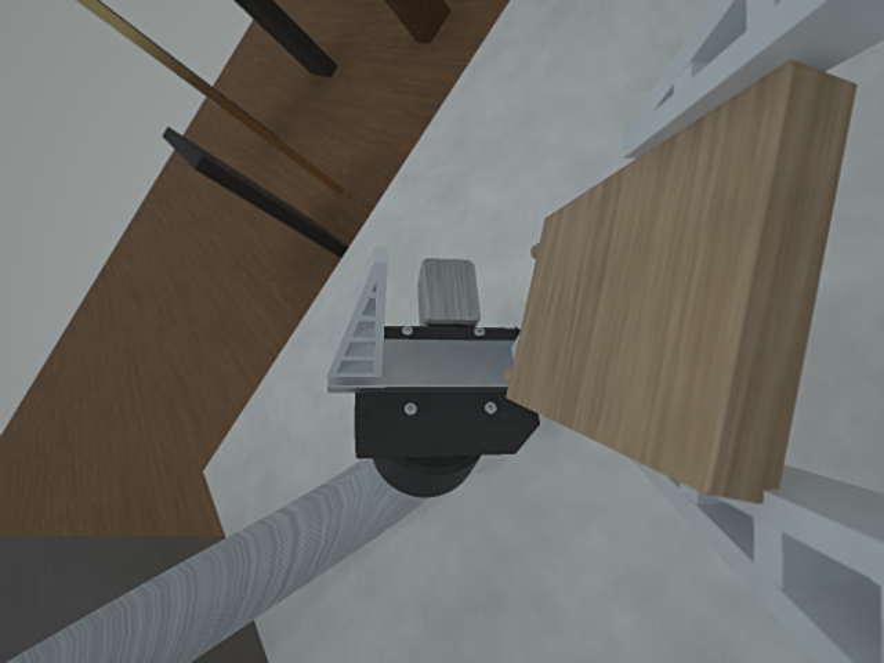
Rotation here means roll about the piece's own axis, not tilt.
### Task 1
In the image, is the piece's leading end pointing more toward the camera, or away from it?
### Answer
Away

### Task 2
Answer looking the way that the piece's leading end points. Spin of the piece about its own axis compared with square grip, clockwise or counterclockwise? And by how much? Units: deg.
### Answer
14° clockwise

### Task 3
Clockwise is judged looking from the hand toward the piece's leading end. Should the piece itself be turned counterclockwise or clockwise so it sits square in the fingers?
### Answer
Counterclockwise

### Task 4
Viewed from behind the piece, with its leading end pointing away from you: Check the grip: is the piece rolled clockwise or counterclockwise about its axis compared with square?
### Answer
Clockwise
